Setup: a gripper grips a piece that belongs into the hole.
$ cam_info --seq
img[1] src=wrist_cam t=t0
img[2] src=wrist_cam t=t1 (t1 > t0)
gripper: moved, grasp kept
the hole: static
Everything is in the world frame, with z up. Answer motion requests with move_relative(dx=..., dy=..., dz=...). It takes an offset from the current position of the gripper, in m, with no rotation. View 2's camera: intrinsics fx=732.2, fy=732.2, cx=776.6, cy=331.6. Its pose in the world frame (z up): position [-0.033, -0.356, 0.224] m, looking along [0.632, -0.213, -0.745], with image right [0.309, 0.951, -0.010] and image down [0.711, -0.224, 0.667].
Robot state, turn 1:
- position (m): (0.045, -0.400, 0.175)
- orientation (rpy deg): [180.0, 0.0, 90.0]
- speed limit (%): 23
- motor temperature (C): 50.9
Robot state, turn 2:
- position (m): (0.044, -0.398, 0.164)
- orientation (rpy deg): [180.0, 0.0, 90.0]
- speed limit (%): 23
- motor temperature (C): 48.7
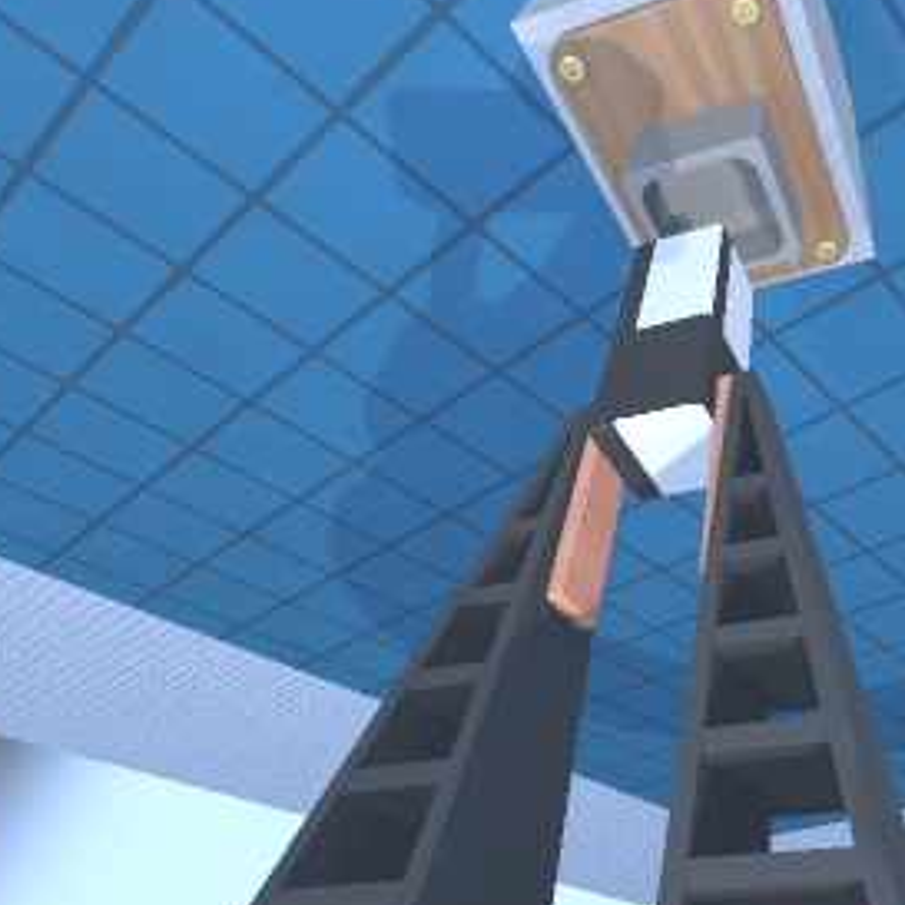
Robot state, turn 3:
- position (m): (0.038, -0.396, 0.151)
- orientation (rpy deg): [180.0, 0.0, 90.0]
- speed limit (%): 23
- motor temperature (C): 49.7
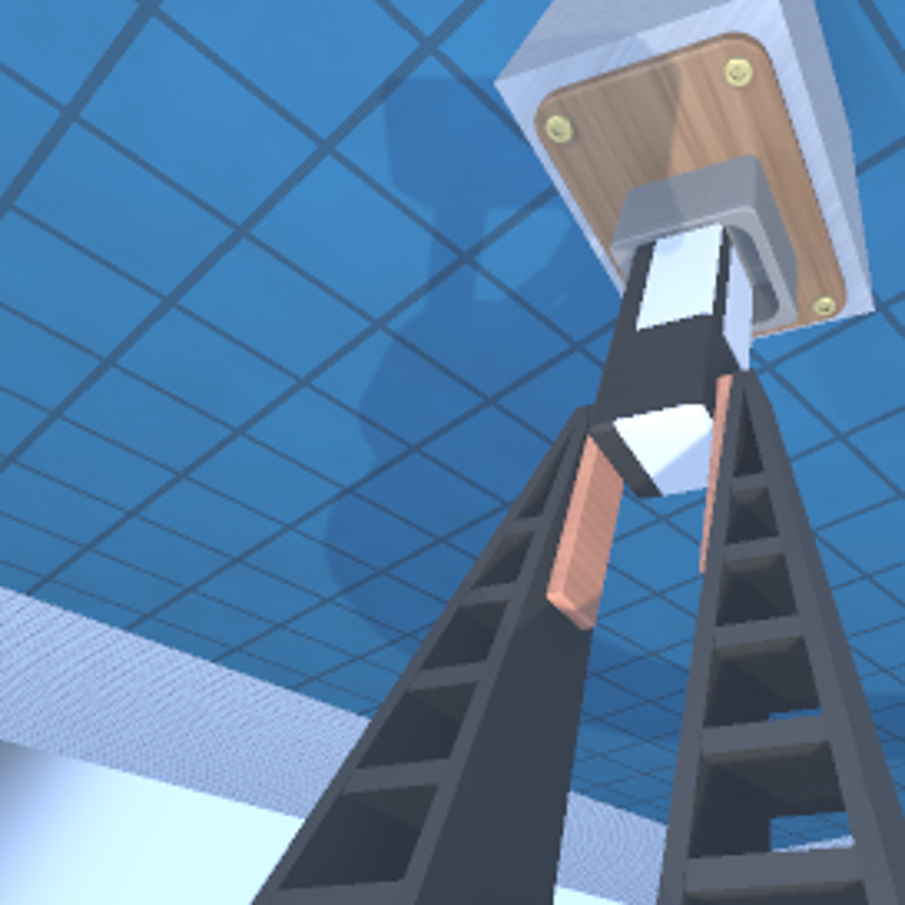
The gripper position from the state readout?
(0.038, -0.396, 0.151)
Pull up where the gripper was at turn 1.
(0.045, -0.400, 0.175)
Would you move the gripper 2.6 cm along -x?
move_relative(dx=-0.026, dy=0.000, dz=0.000)
